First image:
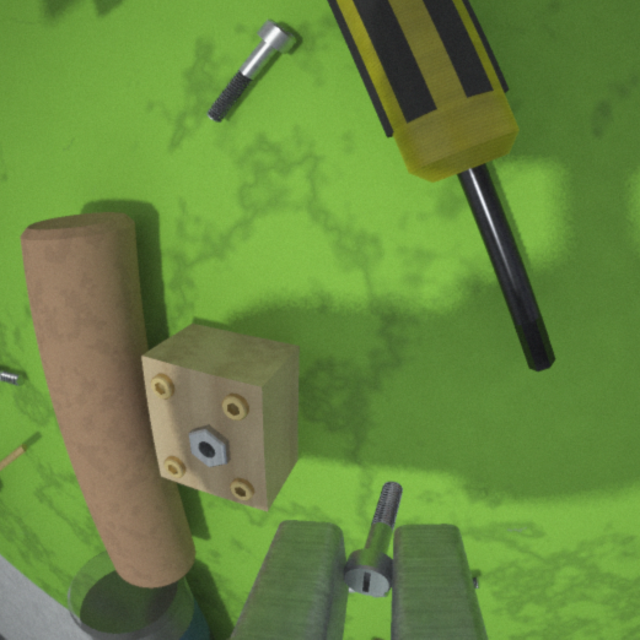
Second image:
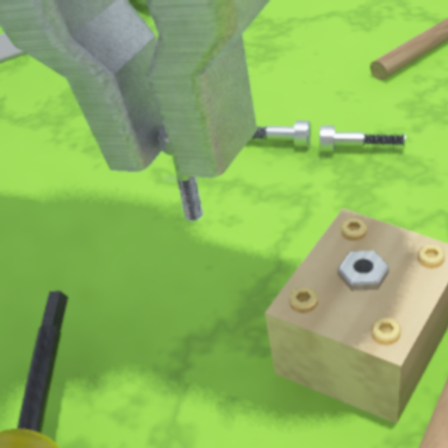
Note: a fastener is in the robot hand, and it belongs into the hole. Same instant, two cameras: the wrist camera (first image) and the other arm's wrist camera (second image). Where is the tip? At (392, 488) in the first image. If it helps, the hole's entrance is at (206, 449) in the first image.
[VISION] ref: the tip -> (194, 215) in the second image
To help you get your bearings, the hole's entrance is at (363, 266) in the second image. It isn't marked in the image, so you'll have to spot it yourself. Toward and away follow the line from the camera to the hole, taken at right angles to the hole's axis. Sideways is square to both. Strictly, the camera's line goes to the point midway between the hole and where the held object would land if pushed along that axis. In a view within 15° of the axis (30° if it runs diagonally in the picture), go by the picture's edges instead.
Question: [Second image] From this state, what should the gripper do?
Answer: Shift the fastener 33.2 mm right and 20.9 mm toward the camera. Then push it straight in.
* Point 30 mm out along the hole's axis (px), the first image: (124, 544)
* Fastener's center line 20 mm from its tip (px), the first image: (370, 567)
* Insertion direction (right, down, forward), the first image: [0.15, -0.27, 0.95]
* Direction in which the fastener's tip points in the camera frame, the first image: [0.15, -0.27, 0.95]
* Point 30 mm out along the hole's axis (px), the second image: (364, 145)
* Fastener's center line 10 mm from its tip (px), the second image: (186, 179)
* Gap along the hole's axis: 0.2 mm
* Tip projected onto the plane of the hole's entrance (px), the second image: (194, 215)
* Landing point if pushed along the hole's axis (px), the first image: (393, 487)
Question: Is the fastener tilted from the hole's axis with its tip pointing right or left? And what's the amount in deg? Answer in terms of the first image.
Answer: 0 degrees
